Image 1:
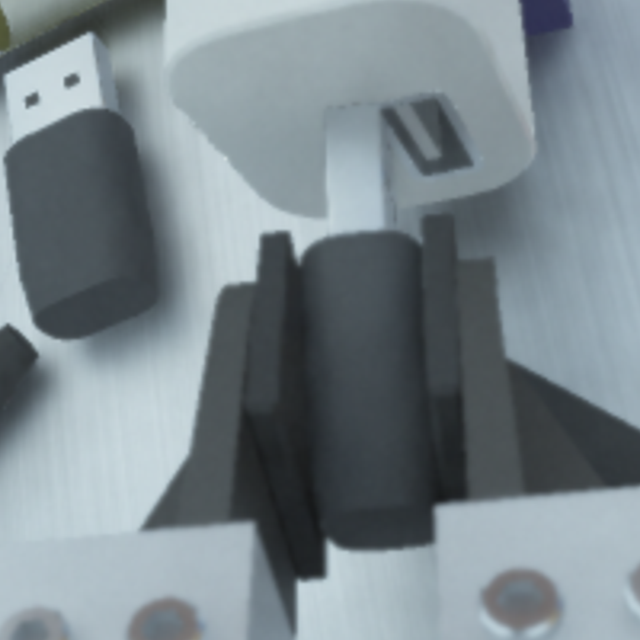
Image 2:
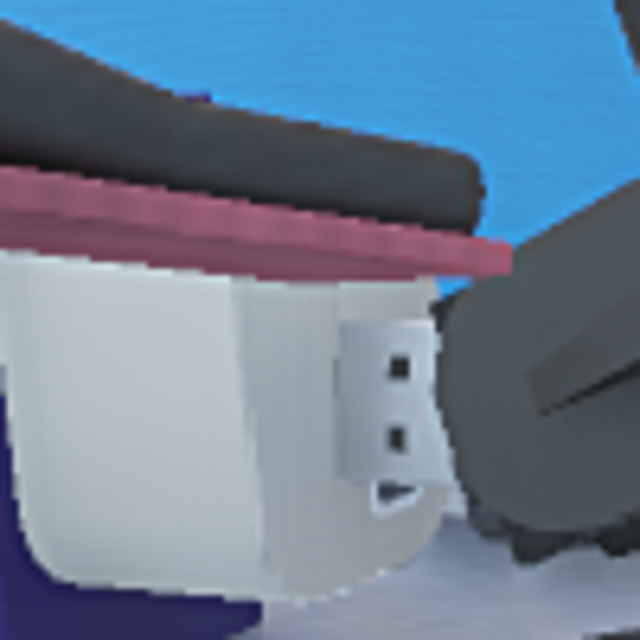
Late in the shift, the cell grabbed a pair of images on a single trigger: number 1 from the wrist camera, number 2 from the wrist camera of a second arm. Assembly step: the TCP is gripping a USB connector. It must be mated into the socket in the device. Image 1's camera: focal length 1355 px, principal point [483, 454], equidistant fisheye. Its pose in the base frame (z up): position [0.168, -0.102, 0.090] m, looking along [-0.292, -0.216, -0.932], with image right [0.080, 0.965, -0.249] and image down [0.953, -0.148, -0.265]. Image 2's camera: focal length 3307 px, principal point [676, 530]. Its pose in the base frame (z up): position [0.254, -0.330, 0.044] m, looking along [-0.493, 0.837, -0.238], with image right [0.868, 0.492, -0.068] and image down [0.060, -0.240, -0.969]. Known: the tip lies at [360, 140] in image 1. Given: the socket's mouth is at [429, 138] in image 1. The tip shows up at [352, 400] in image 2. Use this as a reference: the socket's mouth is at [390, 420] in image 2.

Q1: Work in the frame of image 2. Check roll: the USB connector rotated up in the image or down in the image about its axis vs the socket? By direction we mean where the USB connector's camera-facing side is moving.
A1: Up
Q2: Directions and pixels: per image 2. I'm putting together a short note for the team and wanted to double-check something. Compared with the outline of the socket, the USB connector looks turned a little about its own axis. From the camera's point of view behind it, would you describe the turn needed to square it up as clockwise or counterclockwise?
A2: Counterclockwise
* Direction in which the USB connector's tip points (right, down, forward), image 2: [-0.87, -0.06, 0.49]
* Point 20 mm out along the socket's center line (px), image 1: [445, 357]
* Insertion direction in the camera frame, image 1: [-0.08, -0.95, 0.29]
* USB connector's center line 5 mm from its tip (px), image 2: [407, 403]
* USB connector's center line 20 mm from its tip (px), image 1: [373, 362]
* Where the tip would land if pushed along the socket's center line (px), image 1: [360, 136]
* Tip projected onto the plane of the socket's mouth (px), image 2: [347, 400]
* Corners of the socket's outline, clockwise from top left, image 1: [378, 109], [436, 96], [475, 166], [422, 176]
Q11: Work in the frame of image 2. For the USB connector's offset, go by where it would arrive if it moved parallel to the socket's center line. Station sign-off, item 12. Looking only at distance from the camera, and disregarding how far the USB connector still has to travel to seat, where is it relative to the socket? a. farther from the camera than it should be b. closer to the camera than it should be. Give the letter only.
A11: b
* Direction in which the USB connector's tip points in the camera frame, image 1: [-0.09, -0.95, 0.30]
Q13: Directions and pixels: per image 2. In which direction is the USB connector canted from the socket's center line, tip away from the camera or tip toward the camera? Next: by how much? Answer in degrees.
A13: Toward, 0.3°
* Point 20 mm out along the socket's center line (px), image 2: [614, 432]
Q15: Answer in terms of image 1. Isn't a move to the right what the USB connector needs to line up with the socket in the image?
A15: Yes
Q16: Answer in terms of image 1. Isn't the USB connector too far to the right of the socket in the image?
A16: No
